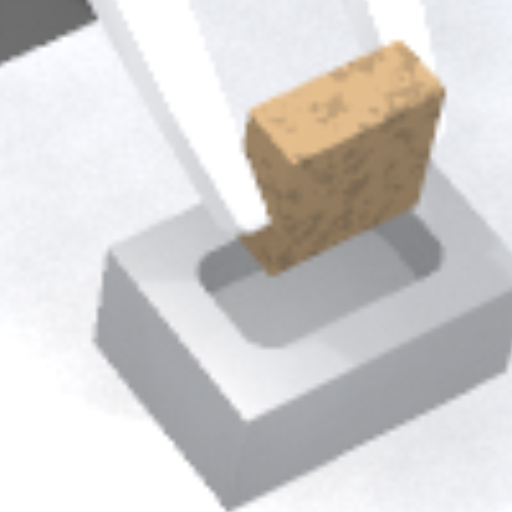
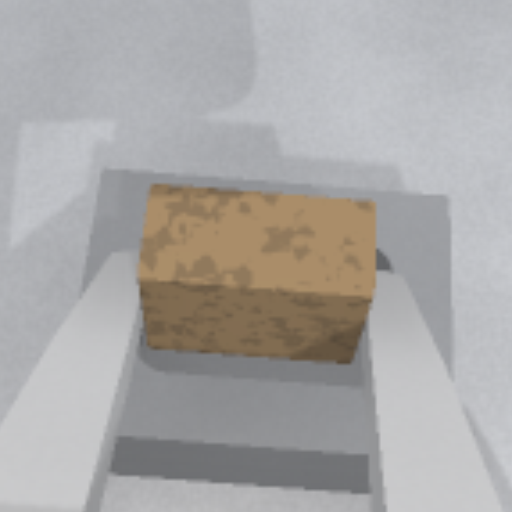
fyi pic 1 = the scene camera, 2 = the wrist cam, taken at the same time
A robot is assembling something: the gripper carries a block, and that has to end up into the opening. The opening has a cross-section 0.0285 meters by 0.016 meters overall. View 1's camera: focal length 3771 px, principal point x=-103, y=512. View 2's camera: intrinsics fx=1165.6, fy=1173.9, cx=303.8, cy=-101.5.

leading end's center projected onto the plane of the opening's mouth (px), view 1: x=317, y=242
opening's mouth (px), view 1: x=320, y=262
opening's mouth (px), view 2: x=266, y=305

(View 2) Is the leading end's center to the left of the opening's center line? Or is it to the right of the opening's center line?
left

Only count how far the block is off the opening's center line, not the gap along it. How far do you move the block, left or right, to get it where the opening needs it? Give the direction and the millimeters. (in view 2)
1.4 mm right
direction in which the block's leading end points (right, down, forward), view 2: [-0.06, 0.60, 0.79]
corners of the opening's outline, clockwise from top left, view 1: x=184, y=264, x=378, y=170, x=456, y=261, x=261, y=358
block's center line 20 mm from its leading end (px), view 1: x=347, y=105
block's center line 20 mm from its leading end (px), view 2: x=259, y=242
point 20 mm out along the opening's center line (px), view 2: x=274, y=237
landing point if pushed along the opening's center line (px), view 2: x=252, y=328
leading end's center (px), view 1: x=323, y=214
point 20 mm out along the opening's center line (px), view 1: x=344, y=156
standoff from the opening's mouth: 5.4 mm
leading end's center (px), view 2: x=253, y=312

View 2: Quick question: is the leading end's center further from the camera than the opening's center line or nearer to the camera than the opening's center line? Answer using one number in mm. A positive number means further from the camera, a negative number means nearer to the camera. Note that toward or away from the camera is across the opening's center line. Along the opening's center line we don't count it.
-2.7

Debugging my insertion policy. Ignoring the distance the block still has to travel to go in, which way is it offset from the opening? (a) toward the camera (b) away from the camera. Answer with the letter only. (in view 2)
a

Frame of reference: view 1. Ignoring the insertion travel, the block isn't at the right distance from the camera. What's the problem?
It's too far from the camera.
